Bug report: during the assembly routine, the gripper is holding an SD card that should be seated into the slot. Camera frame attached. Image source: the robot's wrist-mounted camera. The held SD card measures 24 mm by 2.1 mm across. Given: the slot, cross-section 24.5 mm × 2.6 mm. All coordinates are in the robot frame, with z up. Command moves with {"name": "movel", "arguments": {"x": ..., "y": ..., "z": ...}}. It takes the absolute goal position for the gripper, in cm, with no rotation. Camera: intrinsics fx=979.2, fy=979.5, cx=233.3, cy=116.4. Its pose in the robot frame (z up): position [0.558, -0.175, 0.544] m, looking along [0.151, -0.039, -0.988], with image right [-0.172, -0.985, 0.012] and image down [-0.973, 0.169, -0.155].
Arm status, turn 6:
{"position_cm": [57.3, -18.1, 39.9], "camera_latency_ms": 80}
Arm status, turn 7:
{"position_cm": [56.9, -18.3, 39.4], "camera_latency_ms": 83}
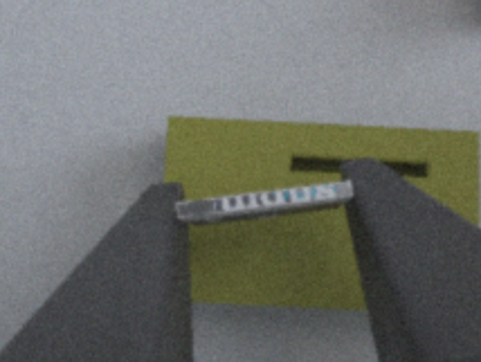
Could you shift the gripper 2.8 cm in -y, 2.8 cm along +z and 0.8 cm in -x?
{"name": "movel", "arguments": {"x": 56.1, "y": -21.1, "z": 42.2}}

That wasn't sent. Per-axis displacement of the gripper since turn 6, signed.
[-0.4, -0.2, -0.5]

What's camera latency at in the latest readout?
83 ms

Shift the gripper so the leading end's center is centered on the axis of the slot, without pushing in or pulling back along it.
{"name": "movel", "arguments": {"x": 57.4, "y": -20.1, "z": 39.4}}
